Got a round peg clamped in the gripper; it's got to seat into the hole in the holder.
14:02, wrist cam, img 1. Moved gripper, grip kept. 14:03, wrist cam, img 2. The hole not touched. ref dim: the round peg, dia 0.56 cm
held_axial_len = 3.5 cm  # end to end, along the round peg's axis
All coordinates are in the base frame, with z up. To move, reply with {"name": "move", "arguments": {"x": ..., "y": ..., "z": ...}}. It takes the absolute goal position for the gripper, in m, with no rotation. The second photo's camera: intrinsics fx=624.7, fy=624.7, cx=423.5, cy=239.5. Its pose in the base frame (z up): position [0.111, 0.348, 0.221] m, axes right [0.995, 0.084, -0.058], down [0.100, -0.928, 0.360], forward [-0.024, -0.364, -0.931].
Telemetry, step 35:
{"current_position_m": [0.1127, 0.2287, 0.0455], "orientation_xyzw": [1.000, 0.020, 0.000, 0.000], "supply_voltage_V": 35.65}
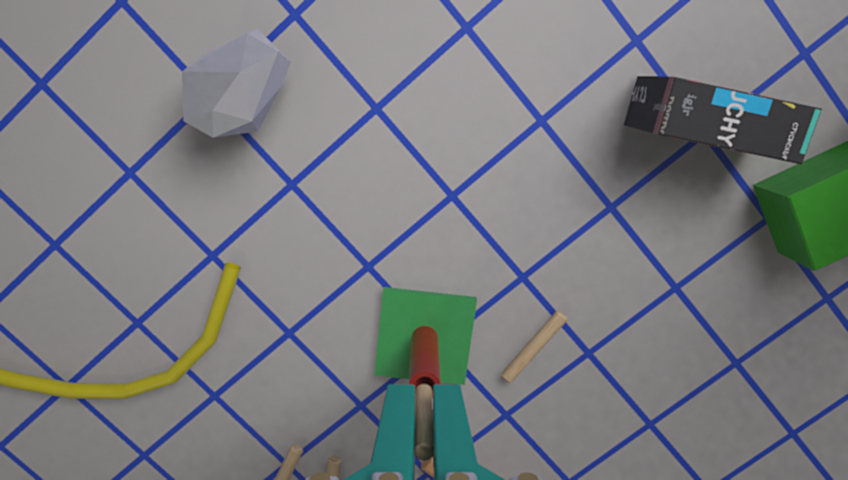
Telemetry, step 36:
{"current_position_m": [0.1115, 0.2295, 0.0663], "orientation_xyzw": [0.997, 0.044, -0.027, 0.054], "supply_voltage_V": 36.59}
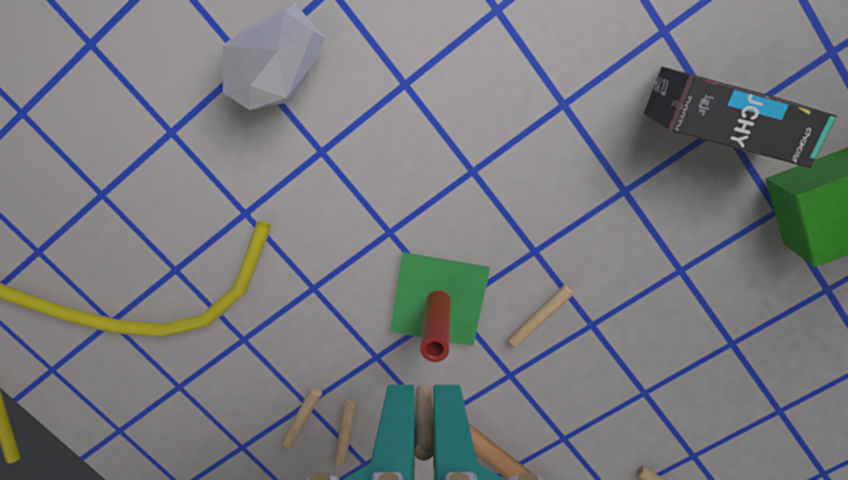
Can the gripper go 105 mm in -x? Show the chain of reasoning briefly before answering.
Now at [0.1115, 0.2295, 0.0663]
Move by [-0.1050, 0.0000, 0.0000]
x: 0.1115 - 0.1050 = 0.0065
y: 0.2295 + 0.0000 = 0.2295
z: 0.0663 + 0.0000 = 0.0663
Answer: {"name": "move", "arguments": {"x": 0.0065, "y": 0.2295, "z": 0.0663}}
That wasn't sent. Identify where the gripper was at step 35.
[0.1127, 0.2287, 0.0455]
